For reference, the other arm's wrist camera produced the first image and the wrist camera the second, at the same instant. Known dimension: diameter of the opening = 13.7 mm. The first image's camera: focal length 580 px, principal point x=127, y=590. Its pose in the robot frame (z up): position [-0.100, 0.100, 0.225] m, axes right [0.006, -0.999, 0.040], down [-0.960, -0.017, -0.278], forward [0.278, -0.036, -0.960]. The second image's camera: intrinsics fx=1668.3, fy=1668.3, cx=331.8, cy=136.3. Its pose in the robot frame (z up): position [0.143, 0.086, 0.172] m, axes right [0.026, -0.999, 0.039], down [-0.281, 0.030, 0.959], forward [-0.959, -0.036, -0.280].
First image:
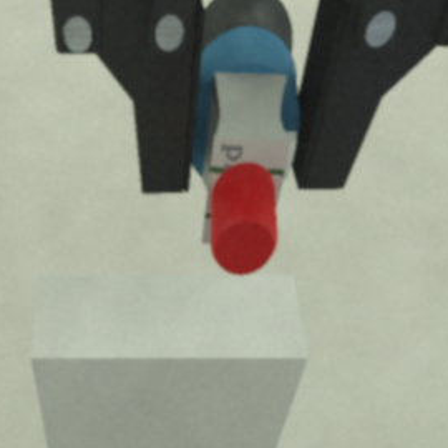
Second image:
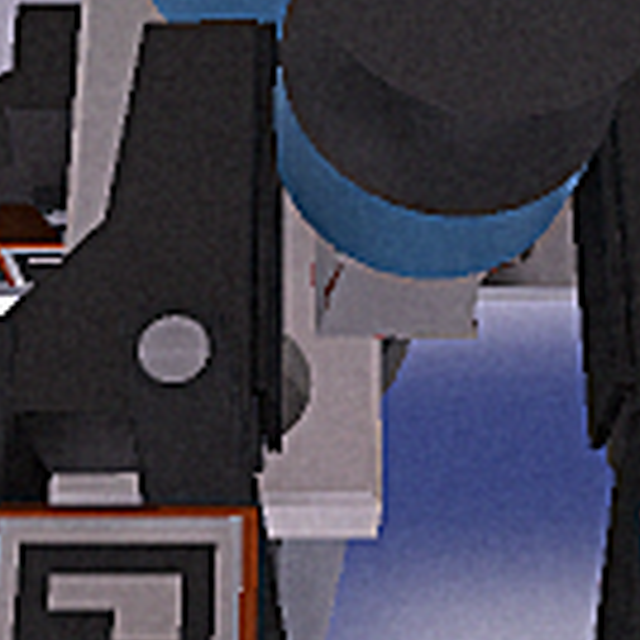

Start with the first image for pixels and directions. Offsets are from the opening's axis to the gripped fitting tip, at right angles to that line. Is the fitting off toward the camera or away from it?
away

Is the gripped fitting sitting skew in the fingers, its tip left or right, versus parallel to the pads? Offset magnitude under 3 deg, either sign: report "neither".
left

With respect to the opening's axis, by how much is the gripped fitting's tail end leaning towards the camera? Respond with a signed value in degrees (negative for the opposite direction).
1

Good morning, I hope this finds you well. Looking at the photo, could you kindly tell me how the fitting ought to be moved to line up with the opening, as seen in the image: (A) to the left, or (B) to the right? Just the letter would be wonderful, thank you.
A

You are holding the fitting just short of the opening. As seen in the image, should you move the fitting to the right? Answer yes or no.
No

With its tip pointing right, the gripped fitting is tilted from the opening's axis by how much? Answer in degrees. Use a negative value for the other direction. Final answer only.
-4
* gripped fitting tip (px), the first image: x=244, y=249
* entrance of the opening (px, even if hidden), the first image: x=181, y=345
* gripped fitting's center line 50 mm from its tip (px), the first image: x=240, y=89
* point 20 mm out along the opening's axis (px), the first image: x=176, y=262
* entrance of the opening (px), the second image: x=248, y=383
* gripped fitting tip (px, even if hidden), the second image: x=375, y=281
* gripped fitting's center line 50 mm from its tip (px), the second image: x=455, y=42
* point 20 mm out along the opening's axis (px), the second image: x=242, y=321
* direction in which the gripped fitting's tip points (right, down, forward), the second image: [-0.08, 0.40, 0.91]
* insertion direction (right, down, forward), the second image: [-0.02, 0.43, 0.90]
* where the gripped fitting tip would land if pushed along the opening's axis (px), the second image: x=365, y=366
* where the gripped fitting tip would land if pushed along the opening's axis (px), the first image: x=258, y=355

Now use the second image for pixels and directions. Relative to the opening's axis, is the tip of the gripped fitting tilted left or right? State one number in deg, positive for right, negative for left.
-4

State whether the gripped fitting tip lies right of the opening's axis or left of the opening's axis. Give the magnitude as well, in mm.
right, 12.6 mm

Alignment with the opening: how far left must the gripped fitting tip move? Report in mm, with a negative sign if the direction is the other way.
12.6
